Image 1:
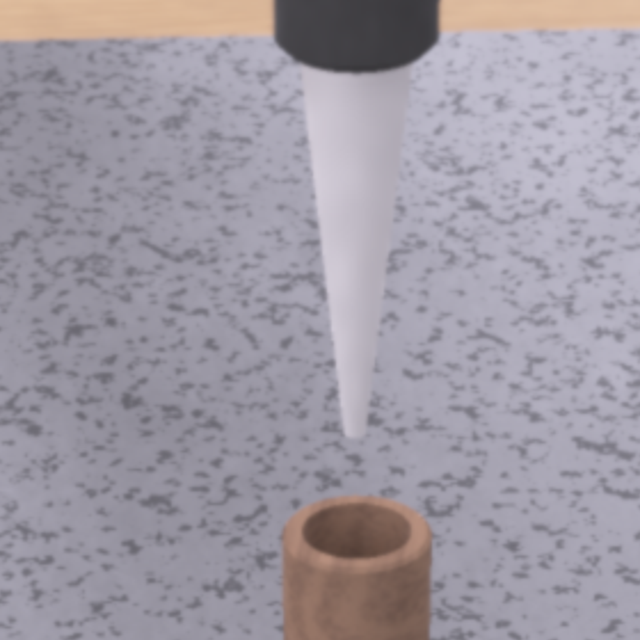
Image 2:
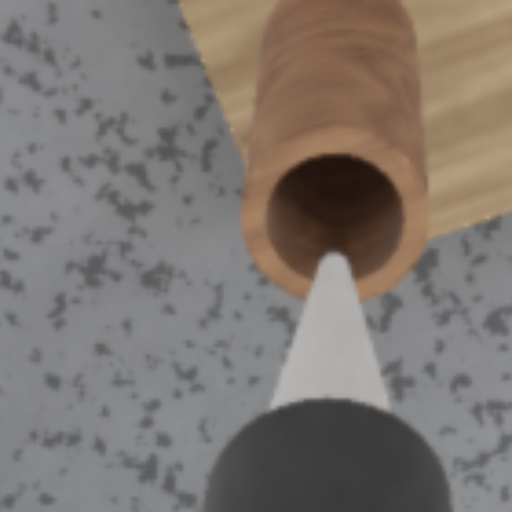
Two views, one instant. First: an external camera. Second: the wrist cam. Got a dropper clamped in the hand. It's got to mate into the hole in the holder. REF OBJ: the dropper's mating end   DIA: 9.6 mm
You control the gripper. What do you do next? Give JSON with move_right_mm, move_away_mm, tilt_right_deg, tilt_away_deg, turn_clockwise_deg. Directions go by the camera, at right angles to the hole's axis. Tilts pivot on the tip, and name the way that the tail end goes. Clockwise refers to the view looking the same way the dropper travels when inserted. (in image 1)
{"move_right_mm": 0.2, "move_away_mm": -0.1, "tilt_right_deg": 0, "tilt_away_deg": 0, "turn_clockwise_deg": 0}
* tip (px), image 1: x=354, y=433
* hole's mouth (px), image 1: x=356, y=530
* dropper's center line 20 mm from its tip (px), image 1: x=355, y=226
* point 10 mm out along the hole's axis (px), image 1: x=357, y=434
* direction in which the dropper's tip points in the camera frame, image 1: [0.01, 0.81, 0.59]
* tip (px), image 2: x=334, y=266
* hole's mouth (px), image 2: x=335, y=219
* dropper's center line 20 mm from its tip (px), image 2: x=331, y=385
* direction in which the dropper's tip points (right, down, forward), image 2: [0.01, -0.41, 0.91]
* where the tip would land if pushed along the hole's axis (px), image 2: x=335, y=216
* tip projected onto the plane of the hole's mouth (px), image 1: x=354, y=530
